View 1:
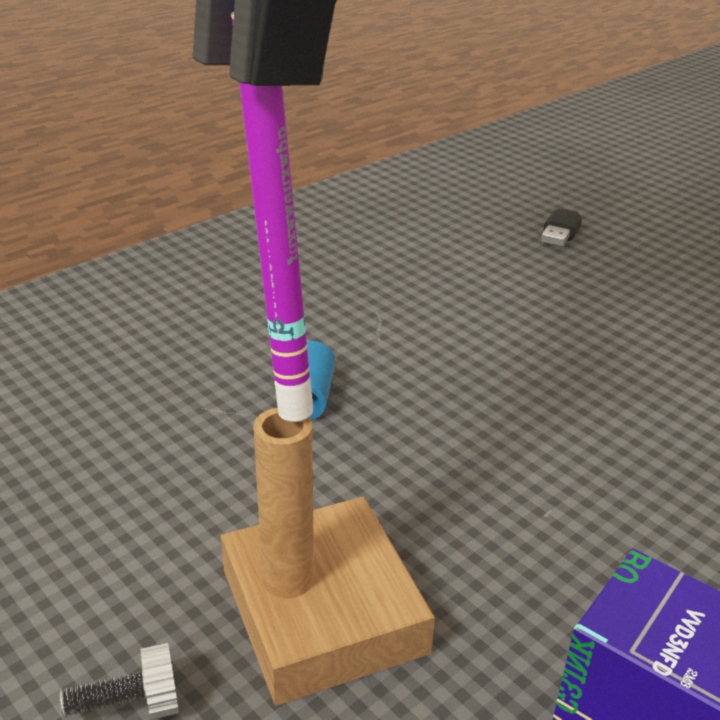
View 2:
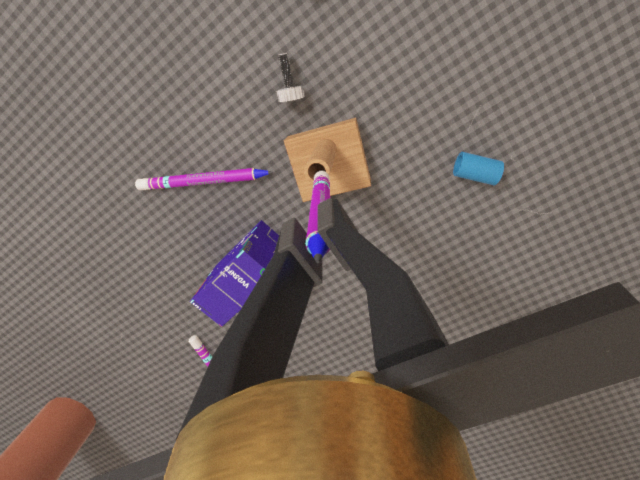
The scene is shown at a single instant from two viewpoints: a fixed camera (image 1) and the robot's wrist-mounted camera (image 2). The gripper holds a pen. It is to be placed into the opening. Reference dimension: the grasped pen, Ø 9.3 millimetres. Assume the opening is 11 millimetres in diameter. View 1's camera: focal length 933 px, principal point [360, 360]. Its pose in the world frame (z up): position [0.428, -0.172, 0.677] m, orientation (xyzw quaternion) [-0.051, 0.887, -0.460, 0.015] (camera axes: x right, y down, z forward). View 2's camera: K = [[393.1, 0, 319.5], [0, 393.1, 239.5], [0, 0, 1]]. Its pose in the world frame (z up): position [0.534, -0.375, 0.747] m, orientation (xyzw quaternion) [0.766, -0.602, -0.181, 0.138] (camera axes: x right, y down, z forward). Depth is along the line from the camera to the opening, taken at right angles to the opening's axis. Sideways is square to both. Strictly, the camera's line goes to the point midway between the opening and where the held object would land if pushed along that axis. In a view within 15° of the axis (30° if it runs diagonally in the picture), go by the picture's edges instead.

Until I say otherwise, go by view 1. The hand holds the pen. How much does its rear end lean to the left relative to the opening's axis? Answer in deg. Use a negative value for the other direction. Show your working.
Leading end at [296, 414]
50 mm back along its center line: [277, 241]
If it were straight, that would be at [292, 249]
The difference has a component of 14.1 px to the left
At about 4.2 px/mm, that's 14.1 / 4.2 = 3.4 mm
Its rear end leans asin(3.4 / 50) = 4° that way, so its leading end points to the right
Answer: 4
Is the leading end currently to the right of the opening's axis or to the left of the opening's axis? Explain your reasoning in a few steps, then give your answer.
Leading end at [296, 414], opening at [282, 425]
Gap along the axis ≈ 1.0 mm
Pushed straight in, it lands at [296, 417]
Its miss has a component of 13.7 px to the right
Scale that way ≈ 3.76 px/mm
Offset = 13.7 / 3.76 = 3.6 mm
Answer: right
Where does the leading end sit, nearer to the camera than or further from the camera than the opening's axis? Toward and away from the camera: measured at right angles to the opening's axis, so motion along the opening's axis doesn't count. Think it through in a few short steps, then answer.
View 1: leading end at [296, 414], opening at [282, 425]
View 2: leading end at [321, 178], opening at [316, 171]
Let g be the gap along the axis, d the offset away from view 1's camera, and s the offset to the right in view 1
s ≈ 3.6 mm
In view 1 it looks 2.8 mm out along the axis: 0.77 g + 0.63 d - 0.01 s = 2.8
In view 2 it looks 4.4 mm across the axis (right is positive): 0.93 d + 0.36 s = 4.4
Solving: g = 1.0 mm, d = 3.3 mm
Answer: further
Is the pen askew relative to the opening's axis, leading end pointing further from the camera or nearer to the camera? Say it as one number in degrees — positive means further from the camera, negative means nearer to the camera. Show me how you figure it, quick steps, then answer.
Leading end at [296, 414]
50 mm back along its center line: [277, 241]
If it were straight, that would be at [292, 249]
The difference has a component of 9.3 px further from the camera
At about 1.99 px/mm, that's 9.3 / 1.99 = 4.7 mm
Its rear end leans asin(4.7 / 50) = 5° that way, so its leading end points nearer to the camera
Answer: -5
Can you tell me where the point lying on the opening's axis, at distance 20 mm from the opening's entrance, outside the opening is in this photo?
[280, 363]
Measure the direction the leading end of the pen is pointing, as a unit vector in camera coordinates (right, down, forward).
[0.05, 0.86, 0.50]
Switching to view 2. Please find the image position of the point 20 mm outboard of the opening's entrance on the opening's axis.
[312, 181]
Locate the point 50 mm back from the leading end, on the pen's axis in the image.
[320, 202]
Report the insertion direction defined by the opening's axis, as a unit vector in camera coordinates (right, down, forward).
[0.11, -0.43, 0.90]
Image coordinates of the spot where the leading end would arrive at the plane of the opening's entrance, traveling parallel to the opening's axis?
[322, 178]
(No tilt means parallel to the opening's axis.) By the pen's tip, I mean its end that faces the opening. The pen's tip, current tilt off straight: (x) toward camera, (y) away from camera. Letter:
y
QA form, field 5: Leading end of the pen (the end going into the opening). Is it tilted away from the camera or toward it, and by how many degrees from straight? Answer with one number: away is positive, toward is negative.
5°
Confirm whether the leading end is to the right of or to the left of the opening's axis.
right
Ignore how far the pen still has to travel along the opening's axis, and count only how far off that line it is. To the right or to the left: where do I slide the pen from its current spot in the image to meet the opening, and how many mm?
To the left, 4.3 mm
